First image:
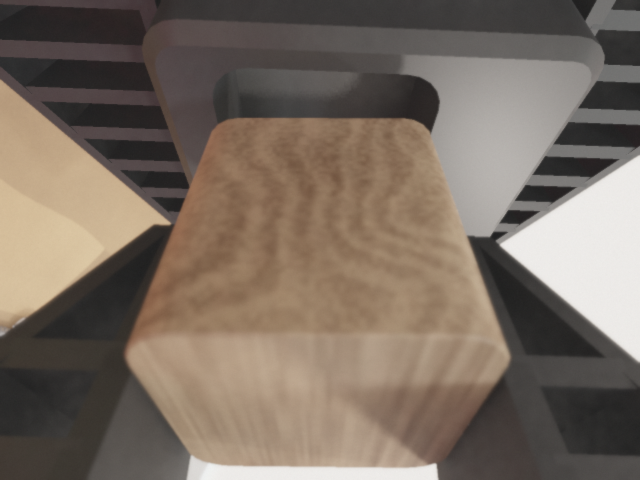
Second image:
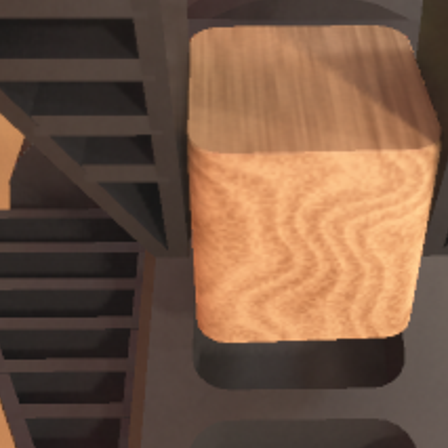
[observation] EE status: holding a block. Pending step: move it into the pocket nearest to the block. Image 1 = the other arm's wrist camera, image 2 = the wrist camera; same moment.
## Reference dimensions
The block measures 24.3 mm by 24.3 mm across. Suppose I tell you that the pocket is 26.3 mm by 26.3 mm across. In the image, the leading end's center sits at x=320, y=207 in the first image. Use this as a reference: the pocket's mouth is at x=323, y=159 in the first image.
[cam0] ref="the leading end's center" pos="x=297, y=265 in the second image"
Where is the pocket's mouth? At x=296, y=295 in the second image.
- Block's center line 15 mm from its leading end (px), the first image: x=319, y=306
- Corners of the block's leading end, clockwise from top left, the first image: x=202, y=117, x=438, y=117, x=404, y=272, x=237, y=271
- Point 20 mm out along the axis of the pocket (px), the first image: x=320, y=295
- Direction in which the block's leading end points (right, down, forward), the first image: [0.01, -0.70, 0.71]
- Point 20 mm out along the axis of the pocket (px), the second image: x=304, y=199
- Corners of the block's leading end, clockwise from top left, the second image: x=198, y=203, x=380, y=199, x=415, y=337, x=196, y=345
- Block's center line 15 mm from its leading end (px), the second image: x=302, y=167
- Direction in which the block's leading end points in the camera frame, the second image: [-0.02, 0.76, 0.65]
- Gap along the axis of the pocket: 7.8 mm
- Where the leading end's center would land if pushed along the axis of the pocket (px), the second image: x=295, y=299
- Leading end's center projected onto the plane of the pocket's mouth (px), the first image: x=321, y=162
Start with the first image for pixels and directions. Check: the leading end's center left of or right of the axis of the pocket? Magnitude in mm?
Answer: 0.2 mm left
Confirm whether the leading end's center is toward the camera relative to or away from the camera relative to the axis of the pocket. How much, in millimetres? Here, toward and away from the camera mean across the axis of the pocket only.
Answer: 0.5 mm away
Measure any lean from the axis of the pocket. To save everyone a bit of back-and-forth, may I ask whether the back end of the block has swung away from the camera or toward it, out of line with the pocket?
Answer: Toward
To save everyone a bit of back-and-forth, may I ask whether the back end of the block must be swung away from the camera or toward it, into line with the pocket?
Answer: Away
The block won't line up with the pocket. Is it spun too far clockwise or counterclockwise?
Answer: It's spun 2° too far counterclockwise.
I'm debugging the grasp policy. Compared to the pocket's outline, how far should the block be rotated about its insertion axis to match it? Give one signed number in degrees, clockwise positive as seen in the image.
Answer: 2°
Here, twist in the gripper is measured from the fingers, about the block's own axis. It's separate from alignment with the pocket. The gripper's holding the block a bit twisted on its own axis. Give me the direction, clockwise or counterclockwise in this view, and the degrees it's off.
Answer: Counterclockwise, 2°
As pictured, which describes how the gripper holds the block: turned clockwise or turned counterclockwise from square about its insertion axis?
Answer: It's held turned counterclockwise from square.
